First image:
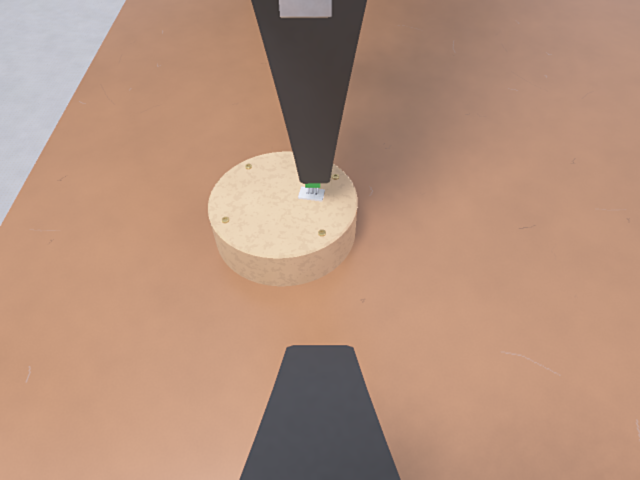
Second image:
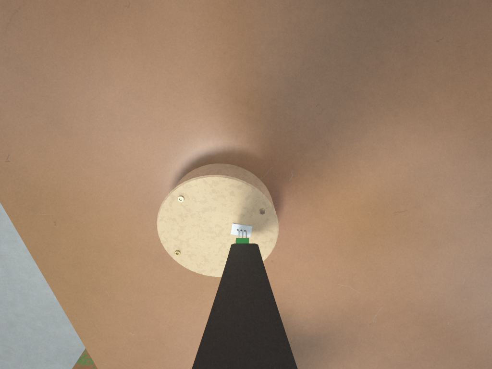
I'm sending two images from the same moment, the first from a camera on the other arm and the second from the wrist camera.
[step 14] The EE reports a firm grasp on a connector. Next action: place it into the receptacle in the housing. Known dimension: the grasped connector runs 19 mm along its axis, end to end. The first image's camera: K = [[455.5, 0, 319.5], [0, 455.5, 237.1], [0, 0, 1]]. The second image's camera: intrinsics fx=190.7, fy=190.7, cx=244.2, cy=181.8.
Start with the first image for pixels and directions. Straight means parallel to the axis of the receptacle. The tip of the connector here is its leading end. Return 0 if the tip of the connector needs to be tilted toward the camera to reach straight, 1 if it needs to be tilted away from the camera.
0
